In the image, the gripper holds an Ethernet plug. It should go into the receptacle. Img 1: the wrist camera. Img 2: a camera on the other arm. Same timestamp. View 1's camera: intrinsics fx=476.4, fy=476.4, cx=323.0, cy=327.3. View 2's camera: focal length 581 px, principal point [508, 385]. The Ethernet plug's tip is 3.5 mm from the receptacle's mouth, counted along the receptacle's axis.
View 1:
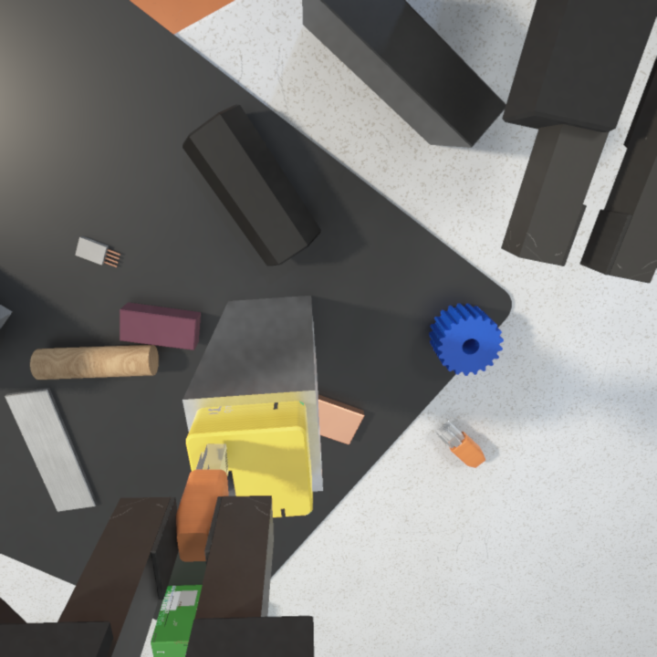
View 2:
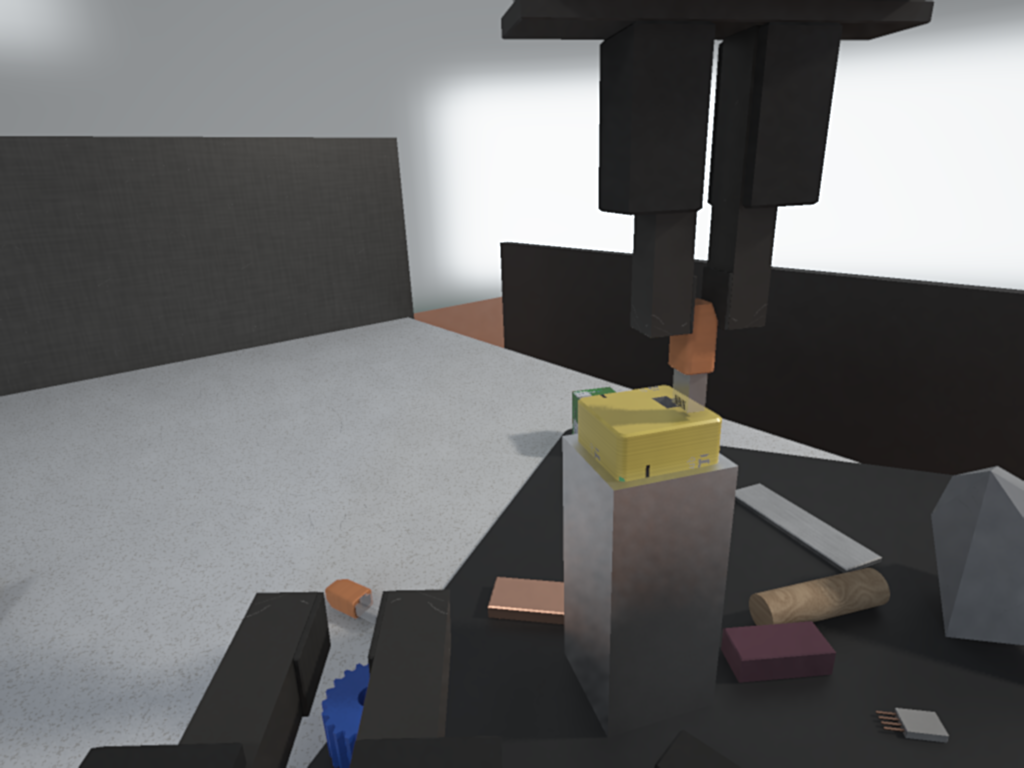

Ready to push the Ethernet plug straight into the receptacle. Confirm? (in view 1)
Not yet. Twist the Ethernet plug 4.1° counterclockwise, as seen from its tail end. Move the Ethernet plug 4.6 mm right and 13.8 mm to the far side. Then push it straight in.
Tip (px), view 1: [217, 457]
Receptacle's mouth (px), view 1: [224, 484]
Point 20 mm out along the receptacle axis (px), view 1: [215, 525]
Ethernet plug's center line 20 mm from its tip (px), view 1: [207, 497]
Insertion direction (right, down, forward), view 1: [-0.04, -0.37, 0.93]
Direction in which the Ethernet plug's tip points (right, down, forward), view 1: [-0.04, -0.37, 0.93]
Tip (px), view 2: [687, 406]
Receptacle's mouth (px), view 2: [666, 402]
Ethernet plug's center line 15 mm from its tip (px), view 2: [690, 368]
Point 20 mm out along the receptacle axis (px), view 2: [669, 353]
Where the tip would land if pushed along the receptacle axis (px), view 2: [687, 415]
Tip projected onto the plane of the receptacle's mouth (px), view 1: [219, 451]
